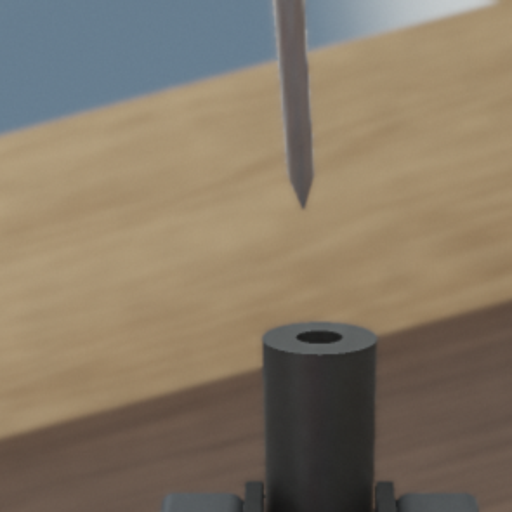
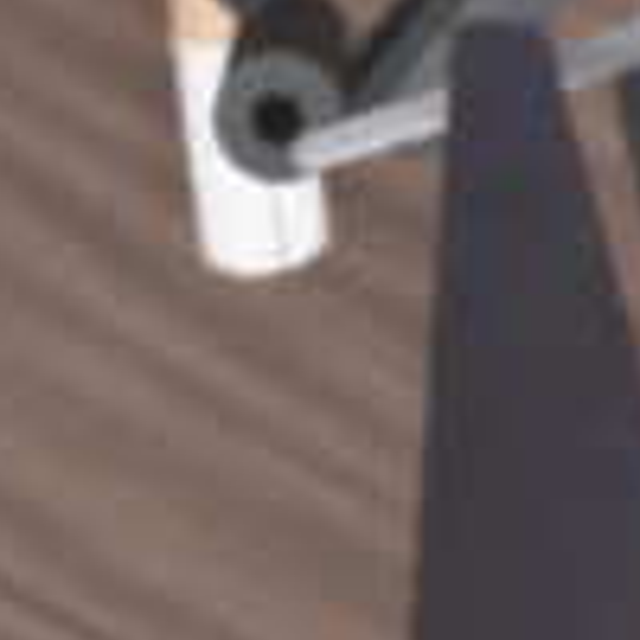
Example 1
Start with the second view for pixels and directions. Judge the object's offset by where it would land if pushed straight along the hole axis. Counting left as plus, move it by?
2 mm

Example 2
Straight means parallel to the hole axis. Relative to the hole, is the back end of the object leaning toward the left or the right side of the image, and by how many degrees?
Toward the right side, 20 degrees

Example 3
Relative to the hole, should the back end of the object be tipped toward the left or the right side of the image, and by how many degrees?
Toward the left side, 20 degrees

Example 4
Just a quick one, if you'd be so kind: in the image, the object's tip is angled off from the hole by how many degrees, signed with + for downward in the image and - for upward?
+20°

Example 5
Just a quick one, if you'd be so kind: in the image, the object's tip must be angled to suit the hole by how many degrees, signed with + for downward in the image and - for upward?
-20°

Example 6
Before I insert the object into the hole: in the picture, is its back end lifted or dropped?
Lifted
